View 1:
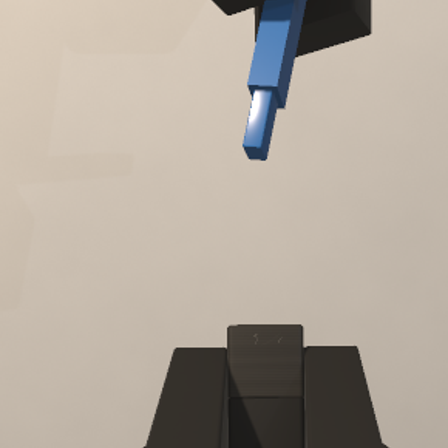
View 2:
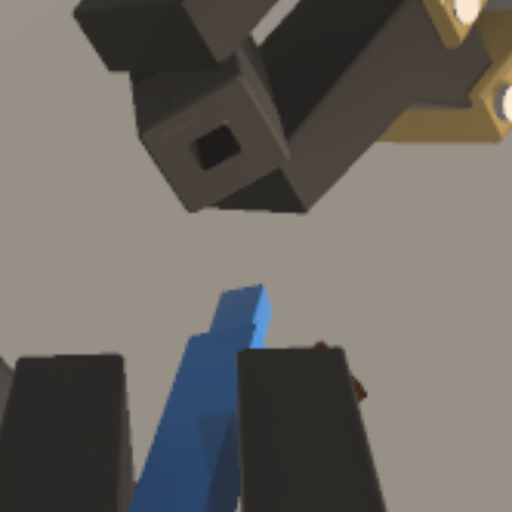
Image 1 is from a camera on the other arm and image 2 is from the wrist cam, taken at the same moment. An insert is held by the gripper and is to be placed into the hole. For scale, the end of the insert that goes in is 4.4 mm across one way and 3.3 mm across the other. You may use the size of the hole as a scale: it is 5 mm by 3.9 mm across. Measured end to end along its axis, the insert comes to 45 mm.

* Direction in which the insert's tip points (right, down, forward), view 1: [-0.18, 0.97, -0.17]
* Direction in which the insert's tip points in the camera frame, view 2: [0.15, -0.57, 0.81]
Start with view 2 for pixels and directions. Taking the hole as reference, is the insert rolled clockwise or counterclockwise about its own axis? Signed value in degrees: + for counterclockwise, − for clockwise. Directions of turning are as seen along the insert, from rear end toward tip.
-12
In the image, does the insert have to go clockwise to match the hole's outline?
No.
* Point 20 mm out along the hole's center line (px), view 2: (234, 240)
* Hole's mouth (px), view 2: (214, 147)
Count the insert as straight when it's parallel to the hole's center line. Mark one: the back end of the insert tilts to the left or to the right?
left
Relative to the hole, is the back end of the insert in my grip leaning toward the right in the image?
No
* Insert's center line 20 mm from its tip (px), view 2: (214, 407)
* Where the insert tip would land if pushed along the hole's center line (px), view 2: (217, 161)
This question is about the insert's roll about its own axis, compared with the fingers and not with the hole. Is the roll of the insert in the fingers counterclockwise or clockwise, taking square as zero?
Counterclockwise
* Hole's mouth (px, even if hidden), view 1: (266, 328)
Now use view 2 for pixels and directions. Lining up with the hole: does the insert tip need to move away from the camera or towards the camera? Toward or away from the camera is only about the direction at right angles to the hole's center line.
Towards
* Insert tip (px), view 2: (247, 301)
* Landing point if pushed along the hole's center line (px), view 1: (256, 329)
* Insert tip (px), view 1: (254, 153)
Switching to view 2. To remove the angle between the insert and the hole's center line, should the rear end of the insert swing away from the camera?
Yes
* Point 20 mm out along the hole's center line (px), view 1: (264, 207)
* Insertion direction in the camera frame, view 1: [0.01, 1.00, 0.01]
